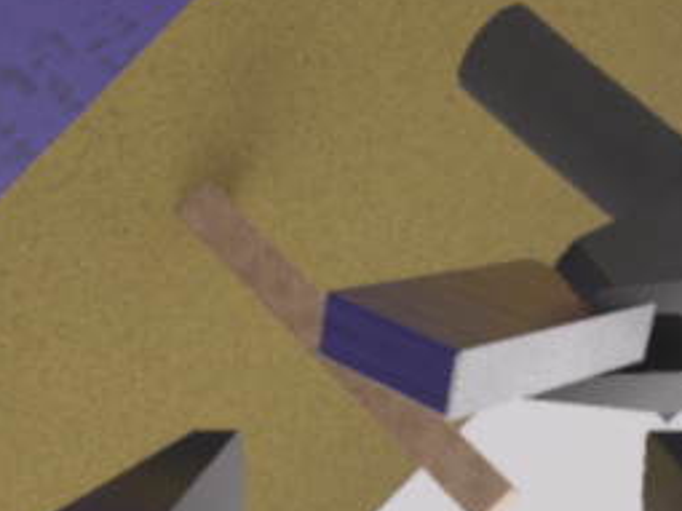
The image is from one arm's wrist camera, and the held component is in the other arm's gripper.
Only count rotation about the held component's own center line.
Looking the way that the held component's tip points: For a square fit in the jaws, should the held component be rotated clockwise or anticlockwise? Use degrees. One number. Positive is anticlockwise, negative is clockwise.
+30
